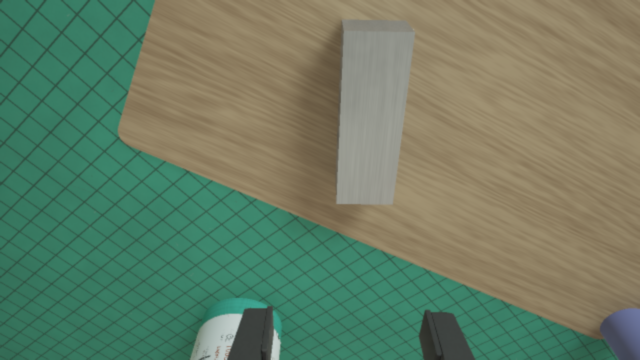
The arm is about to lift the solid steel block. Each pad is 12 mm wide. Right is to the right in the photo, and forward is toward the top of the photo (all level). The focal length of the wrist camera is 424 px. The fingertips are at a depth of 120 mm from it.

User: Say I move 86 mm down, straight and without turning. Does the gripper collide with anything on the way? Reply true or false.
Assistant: false
